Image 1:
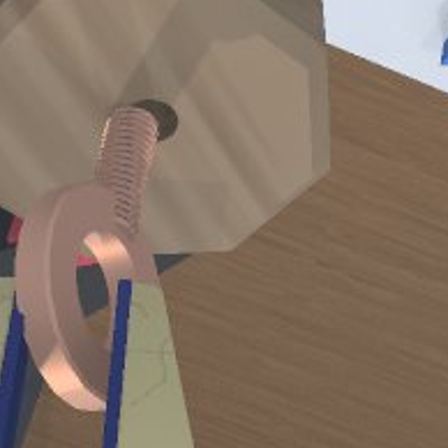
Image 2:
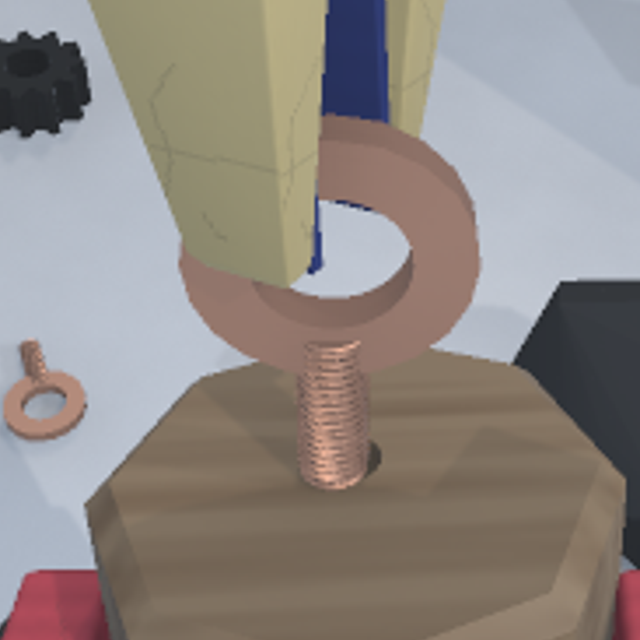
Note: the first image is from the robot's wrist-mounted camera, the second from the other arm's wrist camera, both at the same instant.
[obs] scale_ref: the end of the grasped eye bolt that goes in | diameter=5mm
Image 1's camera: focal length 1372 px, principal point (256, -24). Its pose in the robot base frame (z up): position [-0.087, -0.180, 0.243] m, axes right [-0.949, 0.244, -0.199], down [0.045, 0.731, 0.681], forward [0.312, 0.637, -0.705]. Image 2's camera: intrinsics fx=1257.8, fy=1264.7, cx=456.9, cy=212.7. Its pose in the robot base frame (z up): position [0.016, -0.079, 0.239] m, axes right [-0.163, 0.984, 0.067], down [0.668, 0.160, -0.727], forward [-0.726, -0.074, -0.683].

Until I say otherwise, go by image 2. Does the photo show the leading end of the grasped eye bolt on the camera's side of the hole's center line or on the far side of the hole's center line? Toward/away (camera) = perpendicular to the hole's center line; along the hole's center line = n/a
Camera's side
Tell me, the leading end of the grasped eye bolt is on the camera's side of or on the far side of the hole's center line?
Camera's side
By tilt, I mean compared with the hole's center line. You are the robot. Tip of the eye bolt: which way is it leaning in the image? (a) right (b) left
b
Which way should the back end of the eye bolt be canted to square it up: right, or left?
It should be canted left.
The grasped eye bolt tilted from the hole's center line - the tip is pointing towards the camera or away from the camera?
Away
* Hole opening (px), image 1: (150, 121)
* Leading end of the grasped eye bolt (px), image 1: (133, 123)
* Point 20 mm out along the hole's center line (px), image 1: (137, 280)
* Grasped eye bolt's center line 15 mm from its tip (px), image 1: (103, 252)
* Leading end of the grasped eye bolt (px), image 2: (333, 465)
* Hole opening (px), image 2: (345, 457)
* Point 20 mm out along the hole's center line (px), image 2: (330, 212)
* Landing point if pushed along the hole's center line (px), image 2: (333, 470)
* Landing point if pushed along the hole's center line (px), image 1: (133, 120)
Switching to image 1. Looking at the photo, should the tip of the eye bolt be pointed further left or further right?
It should be pointed further left.
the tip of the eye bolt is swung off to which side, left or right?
right
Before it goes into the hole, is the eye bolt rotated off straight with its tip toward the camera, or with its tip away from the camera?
It's rotated with its tip toward the camera.
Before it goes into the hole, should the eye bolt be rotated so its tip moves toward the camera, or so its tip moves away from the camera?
It should be rotated so its tip moves away from the camera.
